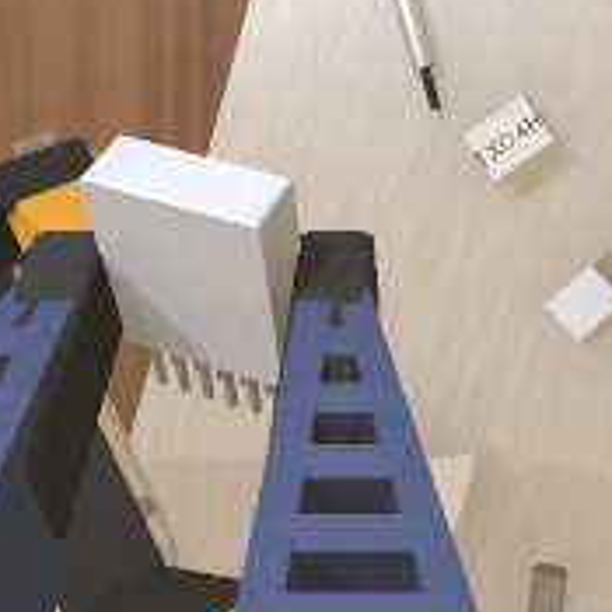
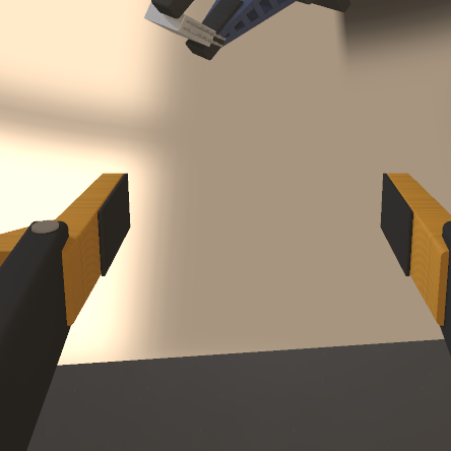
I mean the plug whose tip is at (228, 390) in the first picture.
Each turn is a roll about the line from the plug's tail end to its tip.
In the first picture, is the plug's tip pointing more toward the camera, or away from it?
away
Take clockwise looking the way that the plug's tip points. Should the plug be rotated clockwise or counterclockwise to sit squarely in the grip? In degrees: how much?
counterclockwise, 20°
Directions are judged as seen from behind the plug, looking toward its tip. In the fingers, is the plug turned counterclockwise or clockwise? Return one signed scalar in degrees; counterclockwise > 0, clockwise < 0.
-20
